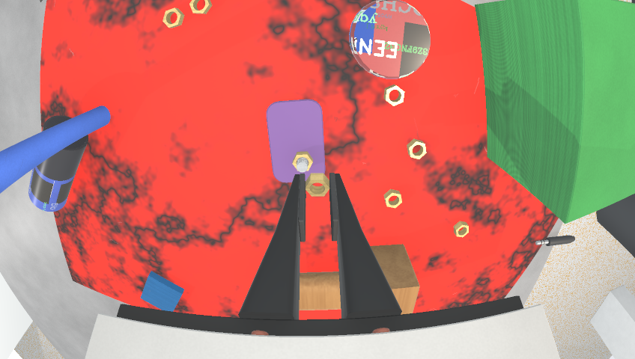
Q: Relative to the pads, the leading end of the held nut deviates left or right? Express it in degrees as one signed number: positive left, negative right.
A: -3
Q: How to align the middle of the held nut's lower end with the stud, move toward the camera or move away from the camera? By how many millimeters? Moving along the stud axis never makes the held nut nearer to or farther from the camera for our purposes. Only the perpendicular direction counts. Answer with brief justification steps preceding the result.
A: Leading end at (317, 180), stud at (302, 167)
Gap along the axis ≈ 21.0 mm
Pushed straight on, it lands at (317, 163)
Its miss has a component of 4.9 px toward the camera
Scale that way ≈ 1.78 px/mm
Offset = 4.9 / 1.78 = 2.8 mm
Answer: Away, 2.8 mm
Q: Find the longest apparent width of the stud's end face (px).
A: 11 px
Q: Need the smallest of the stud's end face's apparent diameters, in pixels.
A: 10 px
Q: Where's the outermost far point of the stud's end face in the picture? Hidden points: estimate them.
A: (301, 172)
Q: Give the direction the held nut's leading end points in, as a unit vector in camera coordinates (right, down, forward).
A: [0.04, -0.66, 0.75]
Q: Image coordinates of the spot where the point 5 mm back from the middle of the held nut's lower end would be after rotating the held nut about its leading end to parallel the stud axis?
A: (317, 185)
